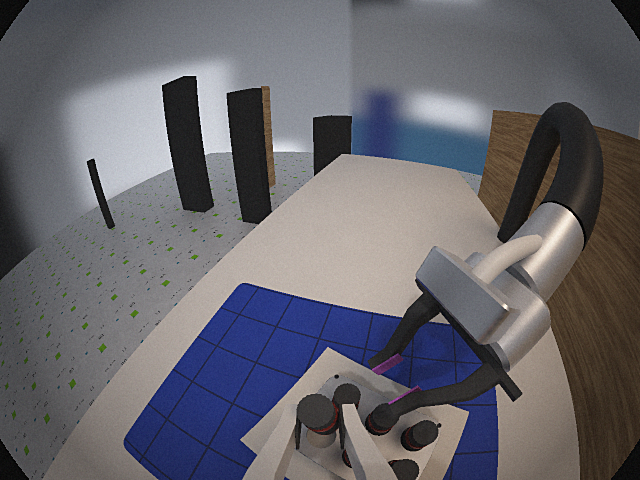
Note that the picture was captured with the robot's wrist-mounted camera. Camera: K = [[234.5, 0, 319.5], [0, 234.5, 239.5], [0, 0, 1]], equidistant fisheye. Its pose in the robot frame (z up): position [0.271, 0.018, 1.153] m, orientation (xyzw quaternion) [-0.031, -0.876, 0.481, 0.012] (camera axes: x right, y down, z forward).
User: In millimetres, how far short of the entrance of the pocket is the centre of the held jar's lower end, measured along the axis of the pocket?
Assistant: Unclear when looking along the axis: roughly 22 to 46 mm. A look from the side would settle it.
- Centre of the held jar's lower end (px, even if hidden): (325, 421)
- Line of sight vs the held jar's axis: 12°

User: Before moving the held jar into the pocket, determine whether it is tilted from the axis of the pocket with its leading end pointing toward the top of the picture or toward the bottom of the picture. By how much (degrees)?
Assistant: 4° up

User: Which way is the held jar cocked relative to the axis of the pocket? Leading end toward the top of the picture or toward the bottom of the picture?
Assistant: Up
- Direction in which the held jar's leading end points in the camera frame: [0.15, 0.79, 0.59]
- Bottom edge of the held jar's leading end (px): (325, 433)
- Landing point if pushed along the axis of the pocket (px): (324, 429)

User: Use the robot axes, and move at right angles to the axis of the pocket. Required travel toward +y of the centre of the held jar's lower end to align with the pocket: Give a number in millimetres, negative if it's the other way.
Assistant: +4.9
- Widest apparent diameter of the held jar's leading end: 26 px
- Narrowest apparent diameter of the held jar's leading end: 23 px
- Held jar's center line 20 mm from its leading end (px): (321, 417)
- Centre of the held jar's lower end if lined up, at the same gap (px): (321, 427)
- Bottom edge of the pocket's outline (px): (321, 448)

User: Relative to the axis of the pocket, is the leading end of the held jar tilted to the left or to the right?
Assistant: Right

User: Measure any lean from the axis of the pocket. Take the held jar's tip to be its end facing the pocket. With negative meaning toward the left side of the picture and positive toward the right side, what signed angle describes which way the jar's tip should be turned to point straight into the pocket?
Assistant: -8°

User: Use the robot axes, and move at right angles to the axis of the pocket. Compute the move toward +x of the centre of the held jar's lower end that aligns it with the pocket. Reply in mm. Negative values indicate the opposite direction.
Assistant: +3.4

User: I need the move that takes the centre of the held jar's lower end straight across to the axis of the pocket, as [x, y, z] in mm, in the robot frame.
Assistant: [3.4, 4.9, 0.0]

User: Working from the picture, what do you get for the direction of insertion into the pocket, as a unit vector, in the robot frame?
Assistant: [0.00, 0.00, -1.00]
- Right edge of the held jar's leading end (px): (338, 420)

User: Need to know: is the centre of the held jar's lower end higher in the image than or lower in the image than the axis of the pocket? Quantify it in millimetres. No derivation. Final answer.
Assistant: 5.1 mm higher

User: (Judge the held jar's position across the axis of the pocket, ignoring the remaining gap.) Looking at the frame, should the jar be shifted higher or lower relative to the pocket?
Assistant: Lower
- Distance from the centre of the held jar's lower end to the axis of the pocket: 5.9 mm
